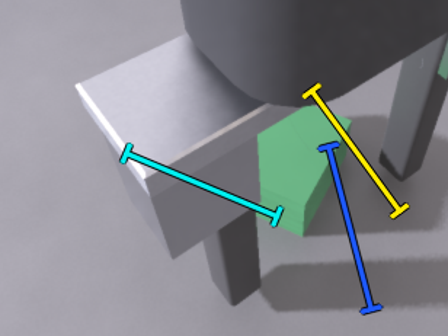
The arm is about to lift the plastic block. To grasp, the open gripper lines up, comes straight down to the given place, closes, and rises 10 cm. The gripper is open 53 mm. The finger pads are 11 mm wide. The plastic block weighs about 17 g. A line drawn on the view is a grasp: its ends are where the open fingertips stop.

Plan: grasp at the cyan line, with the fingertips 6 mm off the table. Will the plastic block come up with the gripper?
No.
